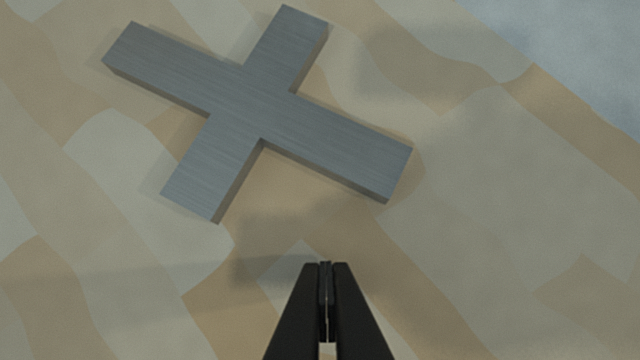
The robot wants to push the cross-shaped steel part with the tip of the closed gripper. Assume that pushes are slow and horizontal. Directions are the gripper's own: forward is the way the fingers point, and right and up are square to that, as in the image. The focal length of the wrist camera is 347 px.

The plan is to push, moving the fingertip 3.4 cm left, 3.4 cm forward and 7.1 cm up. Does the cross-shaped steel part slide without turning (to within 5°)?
Yes.

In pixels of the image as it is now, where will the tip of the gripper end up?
[243, 93]

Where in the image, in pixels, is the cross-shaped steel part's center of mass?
[252, 108]
